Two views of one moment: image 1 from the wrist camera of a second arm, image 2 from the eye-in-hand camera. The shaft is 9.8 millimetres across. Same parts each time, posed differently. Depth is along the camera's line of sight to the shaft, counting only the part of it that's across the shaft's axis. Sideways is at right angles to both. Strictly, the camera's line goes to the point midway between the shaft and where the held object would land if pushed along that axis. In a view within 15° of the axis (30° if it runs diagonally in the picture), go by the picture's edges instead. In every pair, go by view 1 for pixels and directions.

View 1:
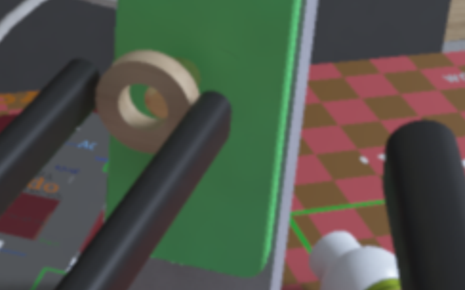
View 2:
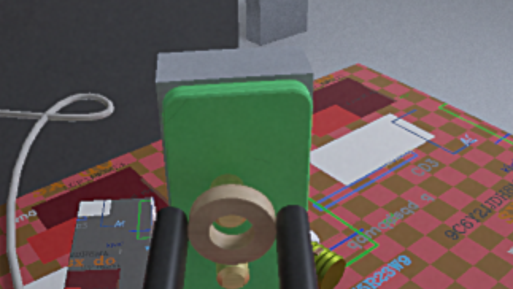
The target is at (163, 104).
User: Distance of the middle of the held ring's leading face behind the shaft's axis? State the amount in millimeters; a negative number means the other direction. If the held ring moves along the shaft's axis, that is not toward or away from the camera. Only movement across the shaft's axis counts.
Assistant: -7.2

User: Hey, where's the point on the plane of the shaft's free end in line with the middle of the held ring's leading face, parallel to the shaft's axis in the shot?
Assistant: (165, 73)

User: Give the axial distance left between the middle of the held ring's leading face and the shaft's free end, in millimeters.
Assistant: 10.2 mm

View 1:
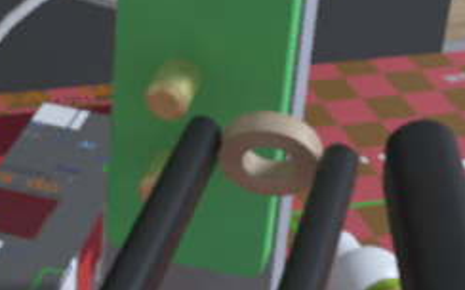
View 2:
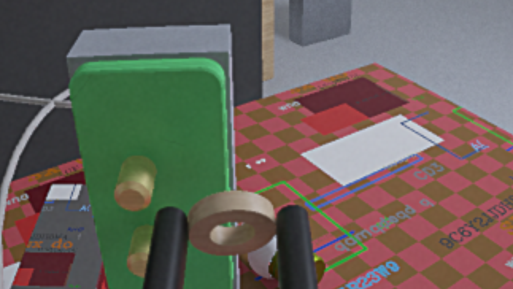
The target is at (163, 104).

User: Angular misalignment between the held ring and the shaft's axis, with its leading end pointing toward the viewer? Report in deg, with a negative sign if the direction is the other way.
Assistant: 16

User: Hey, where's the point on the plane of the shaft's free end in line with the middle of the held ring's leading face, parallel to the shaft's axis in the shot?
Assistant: (277, 131)

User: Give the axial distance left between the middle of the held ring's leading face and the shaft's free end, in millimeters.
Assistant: 5.5 mm

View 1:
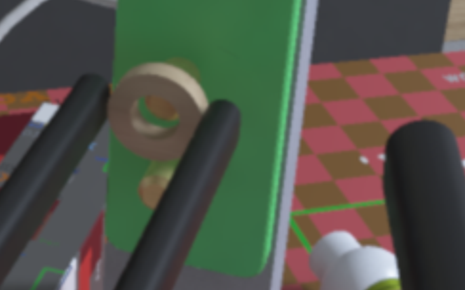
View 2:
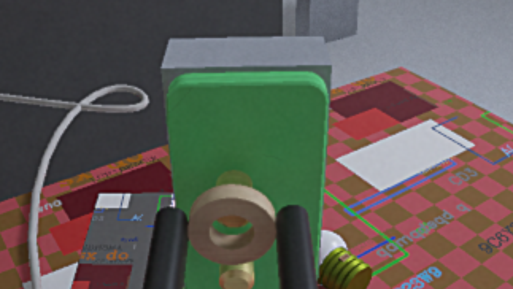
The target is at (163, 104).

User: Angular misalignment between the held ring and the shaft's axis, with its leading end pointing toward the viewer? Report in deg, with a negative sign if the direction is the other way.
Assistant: 0

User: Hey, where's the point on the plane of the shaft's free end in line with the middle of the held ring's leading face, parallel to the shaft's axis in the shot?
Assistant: (162, 104)

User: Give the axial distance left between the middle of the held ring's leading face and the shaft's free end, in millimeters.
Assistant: 0.7 mm
